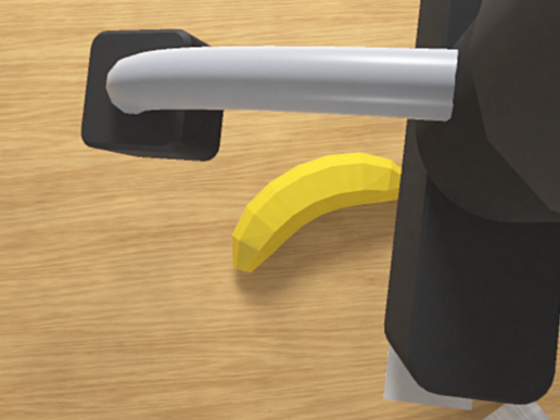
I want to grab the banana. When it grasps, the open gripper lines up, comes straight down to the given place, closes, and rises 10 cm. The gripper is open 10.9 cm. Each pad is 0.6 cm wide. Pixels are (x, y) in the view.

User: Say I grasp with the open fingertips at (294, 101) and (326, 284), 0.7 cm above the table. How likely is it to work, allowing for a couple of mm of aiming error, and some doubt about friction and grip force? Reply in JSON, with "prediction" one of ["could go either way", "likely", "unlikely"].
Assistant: {"prediction": "likely"}
